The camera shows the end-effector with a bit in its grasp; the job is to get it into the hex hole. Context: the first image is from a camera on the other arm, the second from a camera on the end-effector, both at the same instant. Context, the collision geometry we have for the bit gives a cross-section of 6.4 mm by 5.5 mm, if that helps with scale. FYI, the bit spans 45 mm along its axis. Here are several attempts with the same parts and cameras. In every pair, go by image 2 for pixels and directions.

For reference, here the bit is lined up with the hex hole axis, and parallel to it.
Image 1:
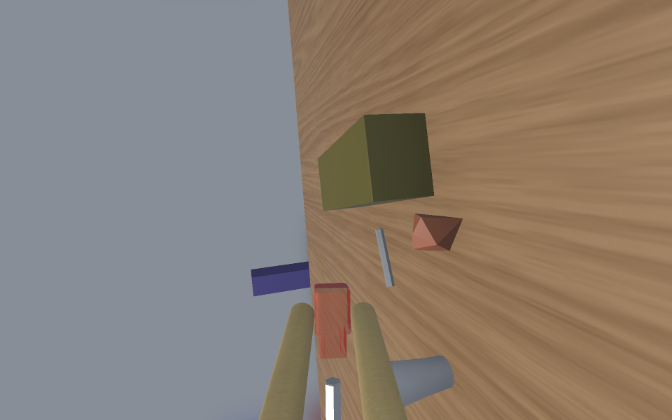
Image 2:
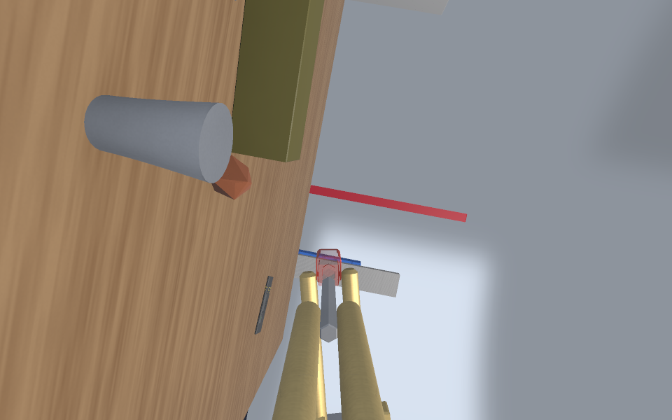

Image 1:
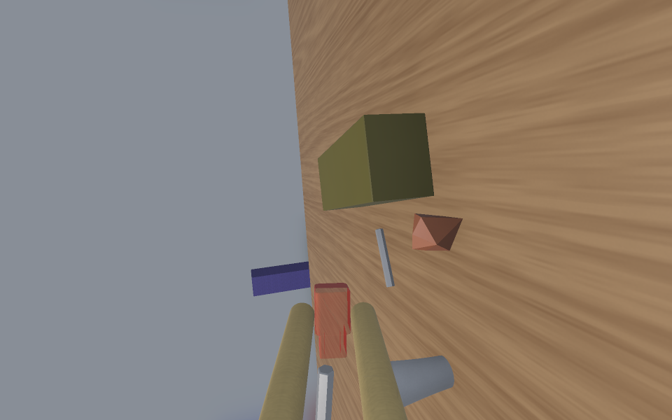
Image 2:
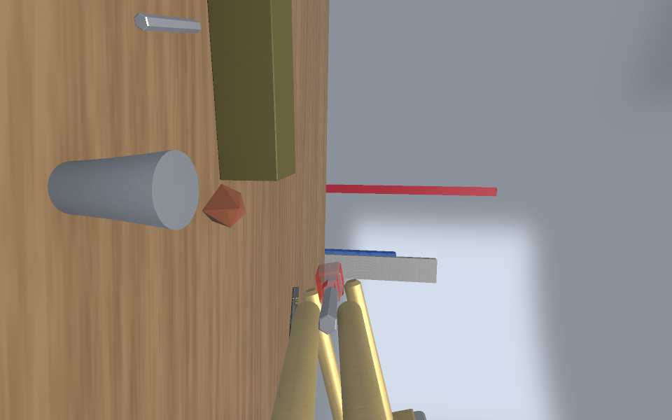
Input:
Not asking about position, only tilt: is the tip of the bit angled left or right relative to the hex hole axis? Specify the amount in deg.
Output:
0 degrees
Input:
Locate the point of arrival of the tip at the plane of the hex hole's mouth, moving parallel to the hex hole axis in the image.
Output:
(332, 286)
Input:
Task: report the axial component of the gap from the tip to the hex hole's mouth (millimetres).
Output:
7.5
